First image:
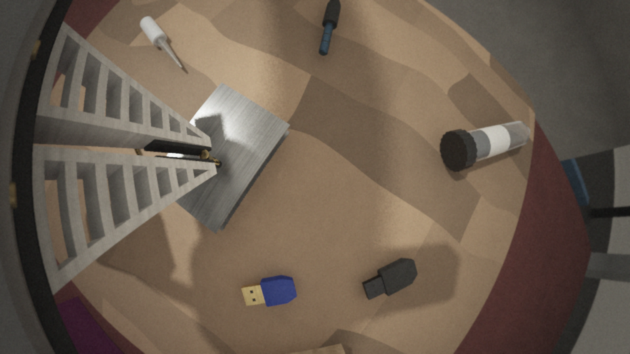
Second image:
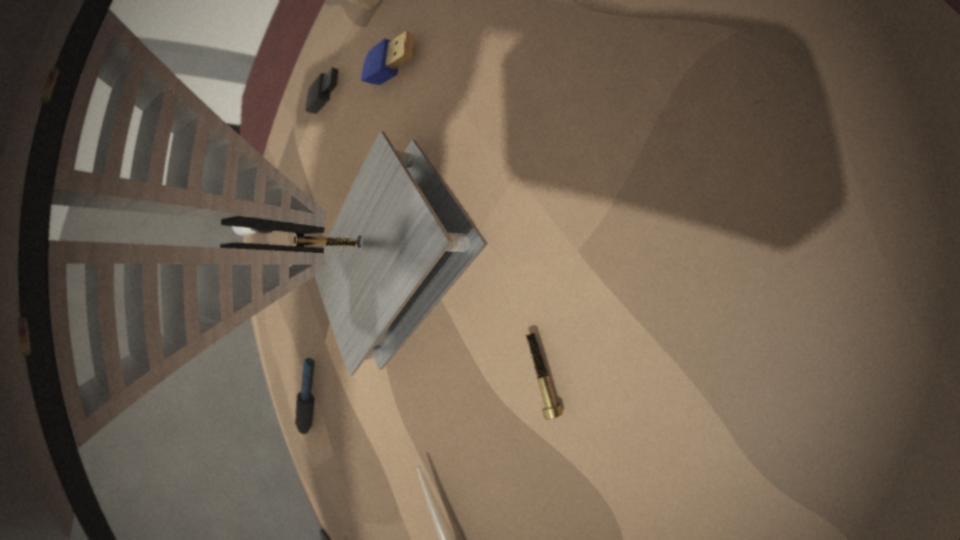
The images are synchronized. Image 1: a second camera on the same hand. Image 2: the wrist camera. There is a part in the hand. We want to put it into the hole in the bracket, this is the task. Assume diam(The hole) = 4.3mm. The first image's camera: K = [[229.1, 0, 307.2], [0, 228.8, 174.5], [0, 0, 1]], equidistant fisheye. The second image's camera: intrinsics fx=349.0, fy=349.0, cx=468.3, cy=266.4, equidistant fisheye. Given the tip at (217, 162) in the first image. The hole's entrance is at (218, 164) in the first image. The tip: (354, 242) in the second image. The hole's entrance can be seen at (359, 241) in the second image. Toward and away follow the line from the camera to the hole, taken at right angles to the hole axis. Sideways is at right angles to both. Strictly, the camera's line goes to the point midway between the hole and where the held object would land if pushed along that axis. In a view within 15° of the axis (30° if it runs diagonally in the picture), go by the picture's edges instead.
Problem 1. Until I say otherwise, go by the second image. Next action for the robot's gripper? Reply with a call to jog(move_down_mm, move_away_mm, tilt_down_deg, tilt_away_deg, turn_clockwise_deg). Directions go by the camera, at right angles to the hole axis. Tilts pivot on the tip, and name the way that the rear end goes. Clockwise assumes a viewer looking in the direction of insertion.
jog(-0.5, 0.0, 0, 0, 0)
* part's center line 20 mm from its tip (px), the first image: (204, 155)
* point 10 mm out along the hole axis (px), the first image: (212, 160)
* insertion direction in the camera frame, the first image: [-0.09, 0.12, 0.99]
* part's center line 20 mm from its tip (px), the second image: (297, 240)
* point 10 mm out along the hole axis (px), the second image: (332, 240)
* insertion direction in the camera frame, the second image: [0.69, 0.00, 0.73]
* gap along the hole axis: 1.8 mm
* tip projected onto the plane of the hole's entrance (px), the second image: (359, 242)
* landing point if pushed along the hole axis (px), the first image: (218, 163)

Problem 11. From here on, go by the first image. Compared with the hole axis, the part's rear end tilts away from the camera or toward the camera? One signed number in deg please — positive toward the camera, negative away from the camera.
0
